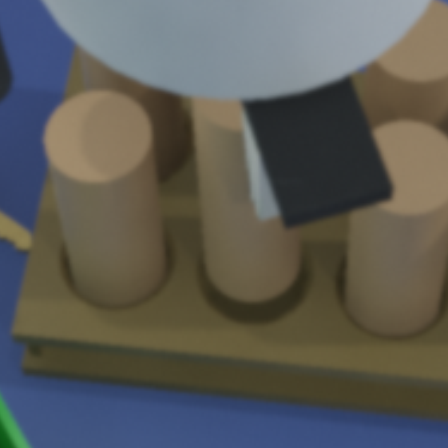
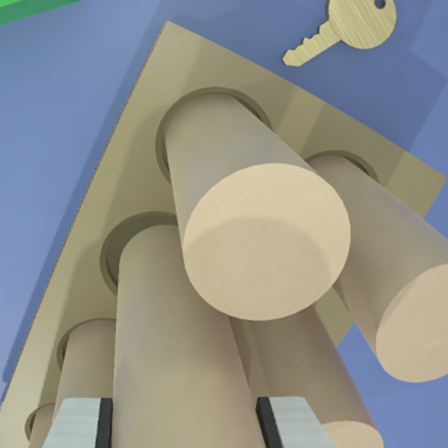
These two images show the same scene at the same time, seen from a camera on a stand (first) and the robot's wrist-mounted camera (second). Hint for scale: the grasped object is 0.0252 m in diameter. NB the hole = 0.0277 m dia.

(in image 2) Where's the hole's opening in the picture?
[155, 263]
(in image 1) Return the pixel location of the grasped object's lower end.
[252, 258]
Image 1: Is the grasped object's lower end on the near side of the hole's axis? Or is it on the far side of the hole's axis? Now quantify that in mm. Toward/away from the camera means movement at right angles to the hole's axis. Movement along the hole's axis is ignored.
2.7 mm to the far side
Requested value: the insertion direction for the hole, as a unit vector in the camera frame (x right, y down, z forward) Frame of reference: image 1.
[-0.01, 0.57, 0.82]
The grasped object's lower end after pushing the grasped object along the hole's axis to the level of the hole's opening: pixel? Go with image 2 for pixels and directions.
[165, 264]
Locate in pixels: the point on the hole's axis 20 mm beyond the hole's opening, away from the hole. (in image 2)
[156, 299]
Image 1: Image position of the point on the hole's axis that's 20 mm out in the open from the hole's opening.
[254, 235]
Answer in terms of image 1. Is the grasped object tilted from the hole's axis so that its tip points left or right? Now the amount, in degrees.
0°
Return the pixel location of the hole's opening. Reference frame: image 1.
[255, 271]
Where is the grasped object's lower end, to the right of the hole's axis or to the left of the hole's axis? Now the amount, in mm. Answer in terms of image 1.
0.5 mm left
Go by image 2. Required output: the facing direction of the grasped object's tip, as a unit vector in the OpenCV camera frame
[-0.07, -0.45, 0.89]
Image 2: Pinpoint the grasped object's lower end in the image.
[165, 267]
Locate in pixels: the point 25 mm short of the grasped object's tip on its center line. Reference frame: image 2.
[171, 315]
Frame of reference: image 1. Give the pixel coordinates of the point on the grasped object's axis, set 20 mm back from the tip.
[251, 221]
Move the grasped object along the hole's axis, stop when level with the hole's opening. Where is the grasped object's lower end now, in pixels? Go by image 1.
[253, 261]
